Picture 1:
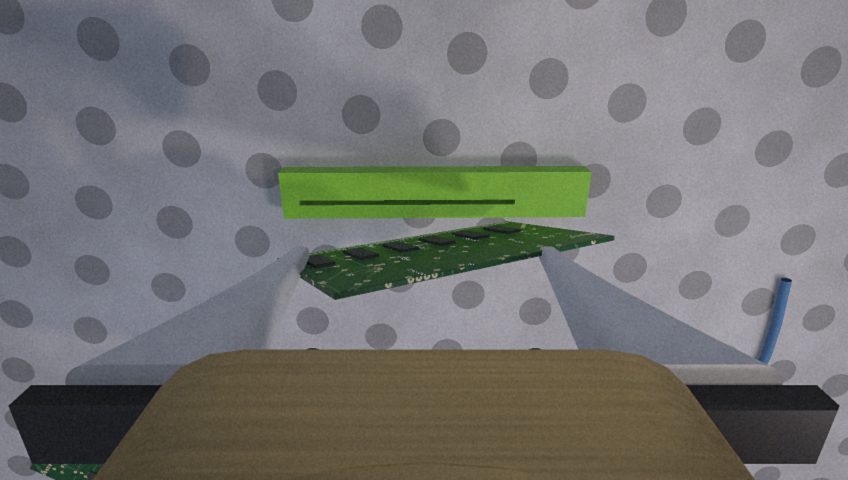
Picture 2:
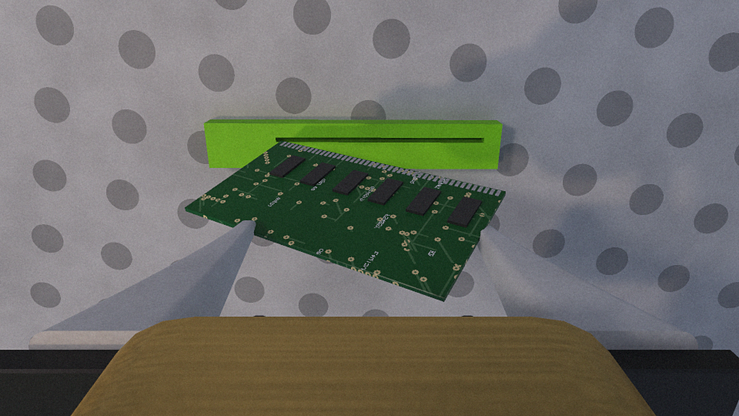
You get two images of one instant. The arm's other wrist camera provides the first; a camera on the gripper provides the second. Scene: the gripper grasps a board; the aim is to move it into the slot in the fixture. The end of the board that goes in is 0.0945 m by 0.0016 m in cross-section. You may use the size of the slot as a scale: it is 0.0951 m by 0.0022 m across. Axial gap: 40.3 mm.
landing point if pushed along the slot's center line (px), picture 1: (407, 202)
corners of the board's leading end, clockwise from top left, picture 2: (286, 141), (498, 189), (498, 193), (286, 144)
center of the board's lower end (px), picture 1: (406, 239)
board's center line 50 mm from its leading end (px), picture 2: (302, 240)
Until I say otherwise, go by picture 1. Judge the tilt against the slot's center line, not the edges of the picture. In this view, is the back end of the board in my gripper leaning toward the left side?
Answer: No
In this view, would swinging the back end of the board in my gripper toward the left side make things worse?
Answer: No
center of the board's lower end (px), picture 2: (380, 164)
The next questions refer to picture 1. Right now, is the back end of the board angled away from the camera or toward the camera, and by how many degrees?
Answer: Toward the camera, 18 degrees
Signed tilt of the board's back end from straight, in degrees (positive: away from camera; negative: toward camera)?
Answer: -18°
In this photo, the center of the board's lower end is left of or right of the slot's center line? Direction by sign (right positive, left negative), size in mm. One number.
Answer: 0.2
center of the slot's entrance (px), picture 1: (407, 202)
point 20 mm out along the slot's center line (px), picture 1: (406, 219)
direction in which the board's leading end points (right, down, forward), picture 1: [-0.50, -0.12, 0.86]
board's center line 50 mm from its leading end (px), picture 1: (489, 260)
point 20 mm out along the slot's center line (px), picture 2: (380, 151)
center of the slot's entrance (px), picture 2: (379, 140)
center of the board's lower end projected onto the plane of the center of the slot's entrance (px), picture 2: (379, 140)
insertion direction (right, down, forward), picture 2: [0.02, -0.38, 0.93]
